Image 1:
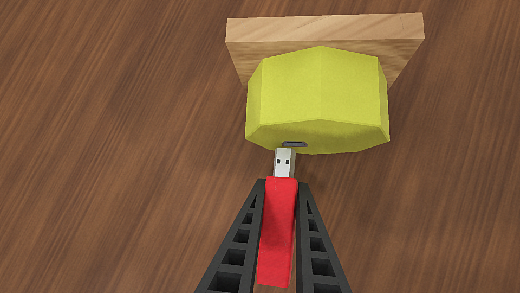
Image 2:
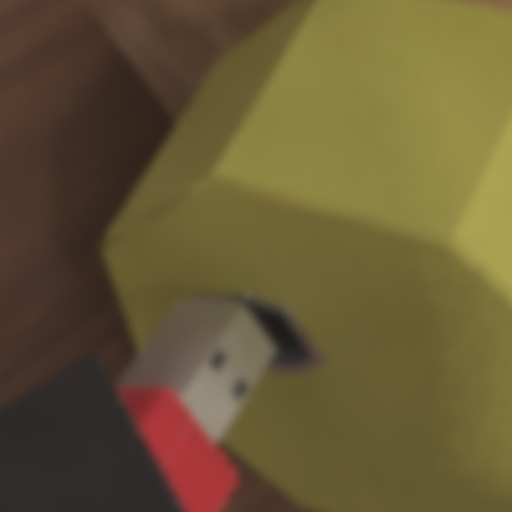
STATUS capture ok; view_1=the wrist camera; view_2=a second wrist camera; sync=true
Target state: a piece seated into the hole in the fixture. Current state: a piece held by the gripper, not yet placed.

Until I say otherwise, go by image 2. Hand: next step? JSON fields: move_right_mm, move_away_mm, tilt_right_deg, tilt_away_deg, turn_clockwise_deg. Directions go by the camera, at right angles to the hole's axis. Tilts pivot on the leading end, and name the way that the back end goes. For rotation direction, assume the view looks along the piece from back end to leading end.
{"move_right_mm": 2.9, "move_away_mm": 2.2, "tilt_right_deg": 2, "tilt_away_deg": 2, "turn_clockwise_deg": 5}
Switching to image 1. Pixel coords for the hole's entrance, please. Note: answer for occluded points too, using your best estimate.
[294, 144]
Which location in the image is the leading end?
[285, 149]
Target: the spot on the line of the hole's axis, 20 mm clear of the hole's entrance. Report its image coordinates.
[293, 193]
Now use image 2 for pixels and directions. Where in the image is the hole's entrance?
[265, 334]
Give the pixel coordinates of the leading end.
[231, 327]
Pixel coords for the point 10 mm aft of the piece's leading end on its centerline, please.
[173, 413]
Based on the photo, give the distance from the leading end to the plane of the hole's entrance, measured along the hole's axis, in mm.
2.3 mm
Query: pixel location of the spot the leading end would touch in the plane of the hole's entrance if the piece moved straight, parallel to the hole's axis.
[243, 307]
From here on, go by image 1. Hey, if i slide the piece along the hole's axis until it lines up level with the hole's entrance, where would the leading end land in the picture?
[285, 144]
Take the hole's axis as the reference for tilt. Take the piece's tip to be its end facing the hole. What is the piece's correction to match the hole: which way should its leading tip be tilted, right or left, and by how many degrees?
Left, 3 degrees
